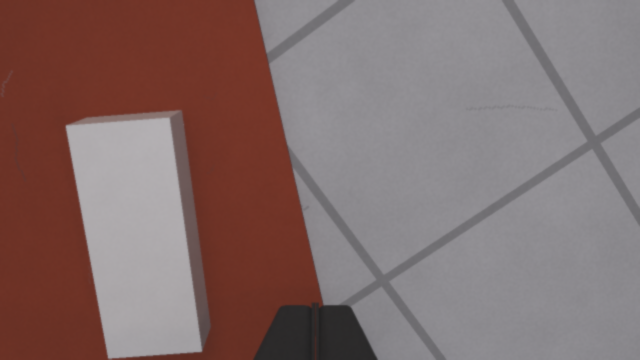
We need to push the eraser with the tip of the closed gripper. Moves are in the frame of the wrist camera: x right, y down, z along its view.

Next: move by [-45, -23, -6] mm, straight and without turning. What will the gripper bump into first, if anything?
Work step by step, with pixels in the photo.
Path of the gripper's tip: [315, 317] to [113, 219]
Height above the table: 8 mm to 8 mm
After 19 mm, a finger hits the eraser at [196, 313].
Answer: The eraser
